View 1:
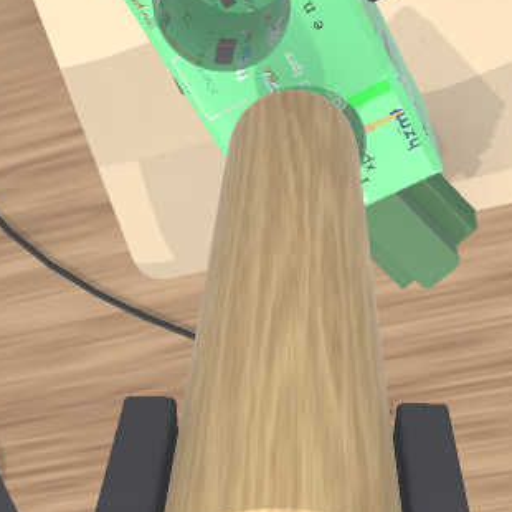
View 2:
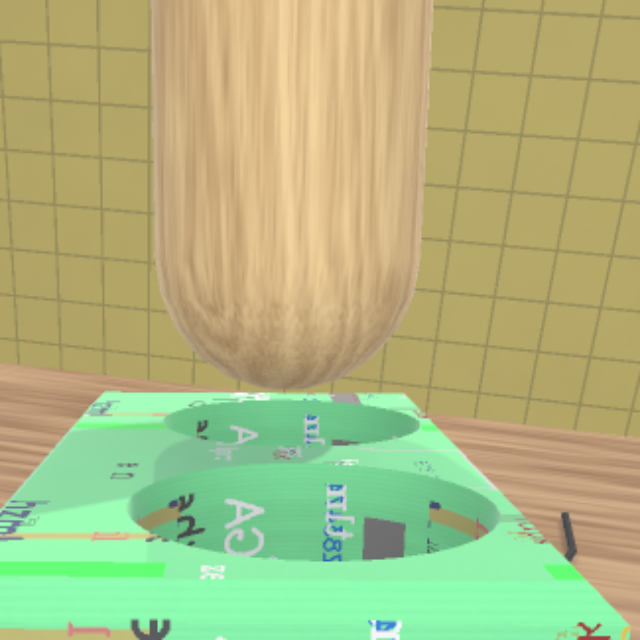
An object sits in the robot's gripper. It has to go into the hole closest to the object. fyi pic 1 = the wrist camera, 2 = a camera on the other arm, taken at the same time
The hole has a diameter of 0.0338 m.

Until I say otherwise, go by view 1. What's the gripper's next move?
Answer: Shift the object 2.6 mm right and 7.2 mm away from the camera. Then slide it straight in.
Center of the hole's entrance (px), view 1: (303, 145)
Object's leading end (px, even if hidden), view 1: (293, 128)
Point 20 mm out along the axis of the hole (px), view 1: (303, 179)
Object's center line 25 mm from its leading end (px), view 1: (292, 172)
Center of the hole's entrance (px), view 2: (291, 420)
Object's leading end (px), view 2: (284, 386)
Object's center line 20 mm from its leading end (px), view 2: (287, 218)
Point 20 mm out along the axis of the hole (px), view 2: (293, 265)
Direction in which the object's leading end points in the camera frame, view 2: [-0.01, 0.97, 0.26]
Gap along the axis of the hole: 5.7 mm
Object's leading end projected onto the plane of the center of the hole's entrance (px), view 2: (283, 431)
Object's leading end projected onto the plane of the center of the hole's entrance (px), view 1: (294, 120)
